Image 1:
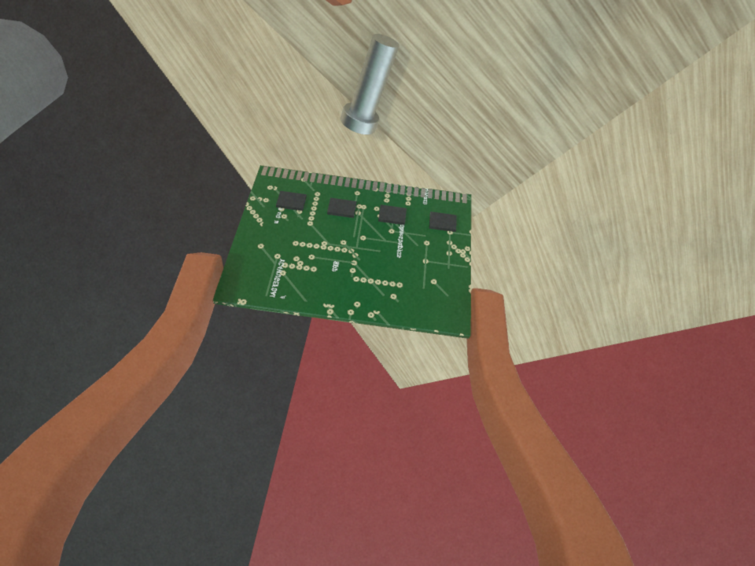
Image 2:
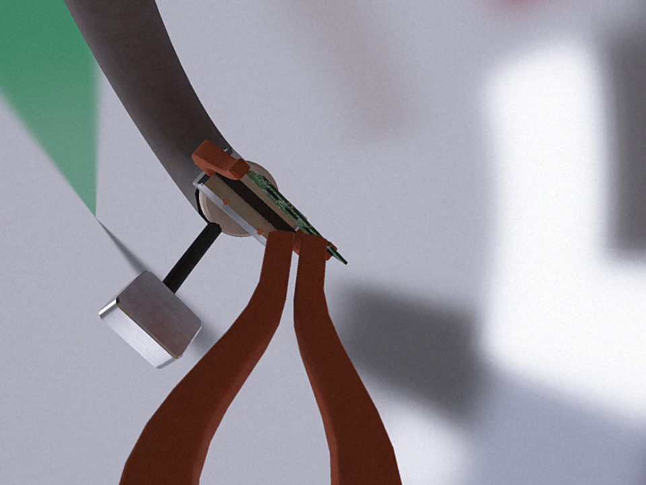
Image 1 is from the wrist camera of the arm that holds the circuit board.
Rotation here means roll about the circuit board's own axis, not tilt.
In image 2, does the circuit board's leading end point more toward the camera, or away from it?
toward

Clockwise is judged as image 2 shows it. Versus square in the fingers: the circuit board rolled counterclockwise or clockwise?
clockwise
